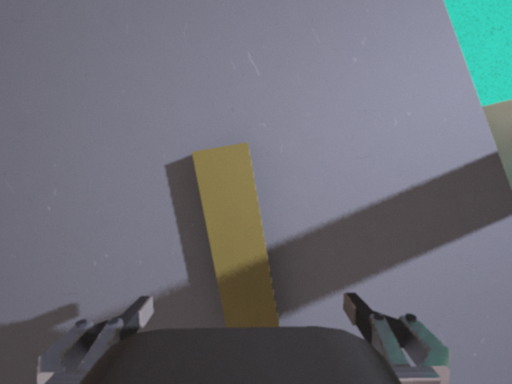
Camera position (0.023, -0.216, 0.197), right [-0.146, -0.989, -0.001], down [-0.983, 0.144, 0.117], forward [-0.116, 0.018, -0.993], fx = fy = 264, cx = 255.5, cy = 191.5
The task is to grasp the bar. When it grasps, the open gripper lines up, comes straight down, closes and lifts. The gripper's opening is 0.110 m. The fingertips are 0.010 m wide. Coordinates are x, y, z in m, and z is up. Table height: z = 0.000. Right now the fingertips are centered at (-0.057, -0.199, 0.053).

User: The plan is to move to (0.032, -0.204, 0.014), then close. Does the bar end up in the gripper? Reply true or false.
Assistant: true
